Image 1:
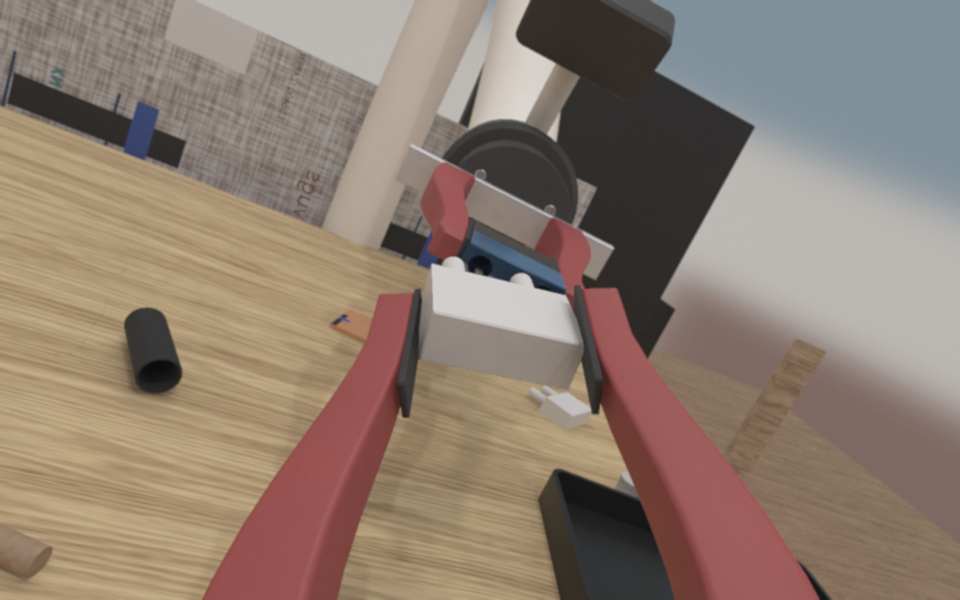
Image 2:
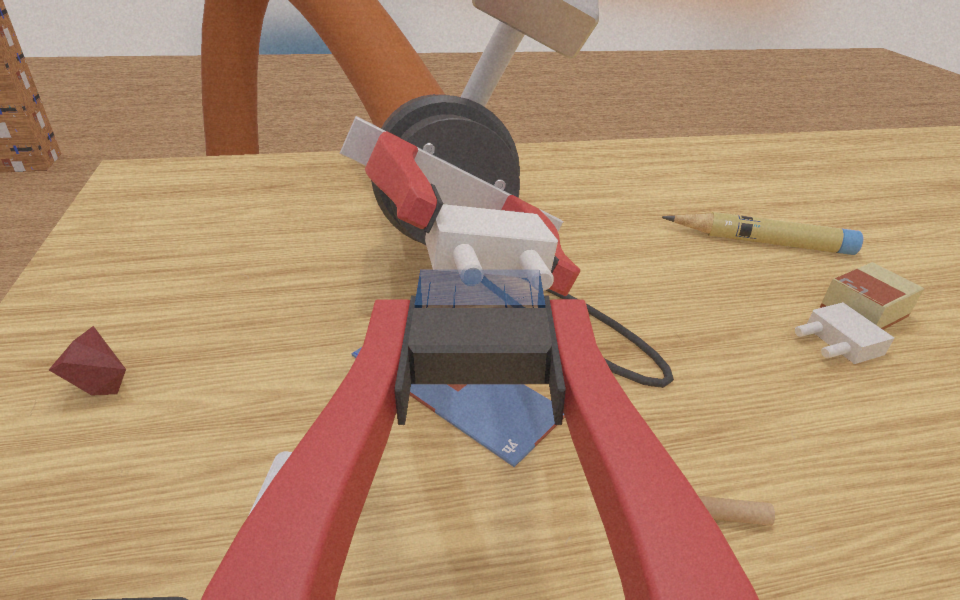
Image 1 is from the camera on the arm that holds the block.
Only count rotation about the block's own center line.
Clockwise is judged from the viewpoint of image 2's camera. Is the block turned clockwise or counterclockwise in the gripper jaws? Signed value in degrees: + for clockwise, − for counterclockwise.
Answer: -19
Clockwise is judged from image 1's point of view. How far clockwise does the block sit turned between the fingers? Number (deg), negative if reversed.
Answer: 19
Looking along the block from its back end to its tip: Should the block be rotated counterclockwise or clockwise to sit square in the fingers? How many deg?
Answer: counterclockwise, 19°
